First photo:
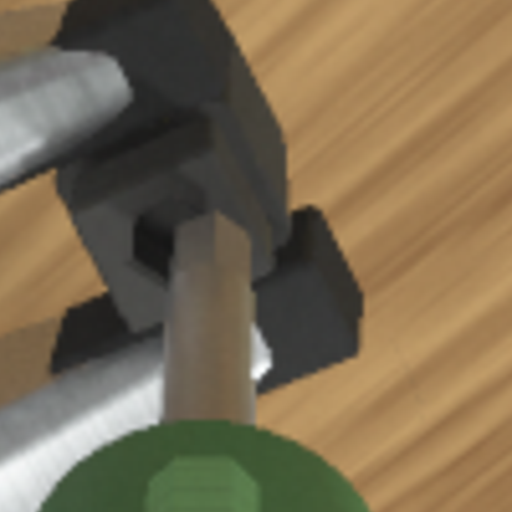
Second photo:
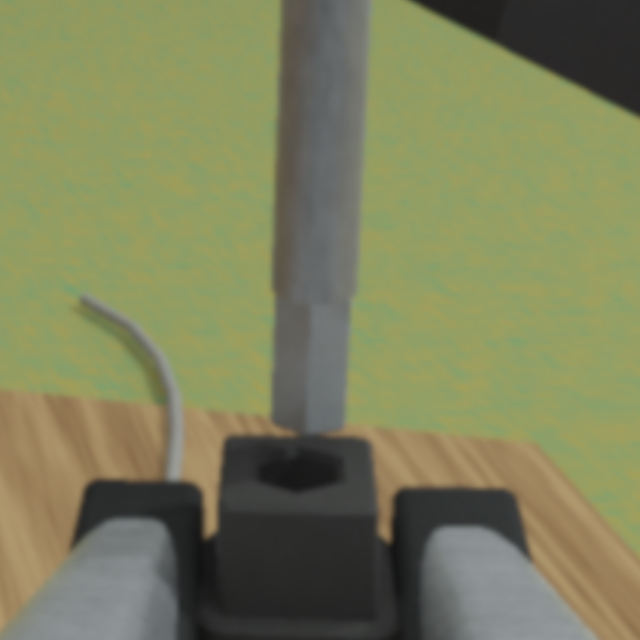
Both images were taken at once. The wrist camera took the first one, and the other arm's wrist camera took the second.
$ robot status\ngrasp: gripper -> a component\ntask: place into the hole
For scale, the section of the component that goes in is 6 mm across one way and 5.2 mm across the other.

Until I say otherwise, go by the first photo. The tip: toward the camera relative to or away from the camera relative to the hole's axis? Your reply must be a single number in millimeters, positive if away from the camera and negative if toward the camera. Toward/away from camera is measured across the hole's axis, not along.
-0.6
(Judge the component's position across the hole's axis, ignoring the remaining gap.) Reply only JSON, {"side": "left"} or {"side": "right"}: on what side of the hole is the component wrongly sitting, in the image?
{"side": "right"}
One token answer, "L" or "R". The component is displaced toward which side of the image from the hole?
R
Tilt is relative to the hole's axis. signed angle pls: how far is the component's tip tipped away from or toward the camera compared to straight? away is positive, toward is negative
-3°
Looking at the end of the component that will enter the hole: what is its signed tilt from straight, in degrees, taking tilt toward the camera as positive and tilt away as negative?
3°
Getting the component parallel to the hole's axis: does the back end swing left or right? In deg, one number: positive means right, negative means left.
0
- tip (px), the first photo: (210, 246)
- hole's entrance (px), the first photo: (171, 242)
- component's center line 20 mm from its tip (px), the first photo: (208, 362)
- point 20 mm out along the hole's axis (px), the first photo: (166, 343)
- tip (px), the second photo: (308, 420)
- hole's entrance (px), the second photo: (297, 468)
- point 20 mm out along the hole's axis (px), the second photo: (296, 192)
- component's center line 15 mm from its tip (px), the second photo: (316, 220)
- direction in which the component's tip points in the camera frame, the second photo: [-0.01, 0.97, 0.26]
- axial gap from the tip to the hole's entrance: 2.3 mm
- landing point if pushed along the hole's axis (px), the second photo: (308, 451)
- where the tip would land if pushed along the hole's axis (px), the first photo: (210, 236)
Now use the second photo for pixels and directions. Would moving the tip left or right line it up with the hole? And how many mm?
0.8 mm left
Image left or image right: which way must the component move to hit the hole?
Image left
